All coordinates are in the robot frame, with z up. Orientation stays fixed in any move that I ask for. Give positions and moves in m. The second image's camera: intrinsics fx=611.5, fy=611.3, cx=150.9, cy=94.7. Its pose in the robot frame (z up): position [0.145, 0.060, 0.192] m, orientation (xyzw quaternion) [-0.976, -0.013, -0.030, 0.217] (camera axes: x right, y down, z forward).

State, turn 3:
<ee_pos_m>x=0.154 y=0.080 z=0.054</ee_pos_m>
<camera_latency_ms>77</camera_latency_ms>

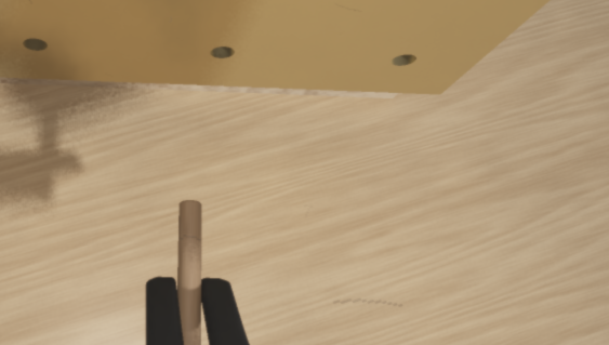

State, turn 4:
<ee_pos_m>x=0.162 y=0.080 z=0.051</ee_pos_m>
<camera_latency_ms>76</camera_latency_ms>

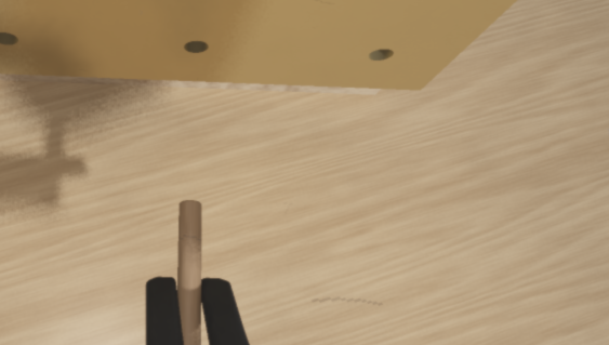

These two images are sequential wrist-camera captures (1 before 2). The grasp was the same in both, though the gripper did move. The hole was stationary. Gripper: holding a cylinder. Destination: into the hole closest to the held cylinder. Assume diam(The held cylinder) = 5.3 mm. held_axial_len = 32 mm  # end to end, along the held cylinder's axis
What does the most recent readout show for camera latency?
76 ms
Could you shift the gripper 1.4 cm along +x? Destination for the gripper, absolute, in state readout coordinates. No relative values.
x=0.176 y=0.080 z=0.051
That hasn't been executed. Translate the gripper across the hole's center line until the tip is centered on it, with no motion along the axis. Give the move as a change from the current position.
x=0.003 y=0.000 z=-0.003
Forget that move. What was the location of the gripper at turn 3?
x=0.154 y=0.080 z=0.054
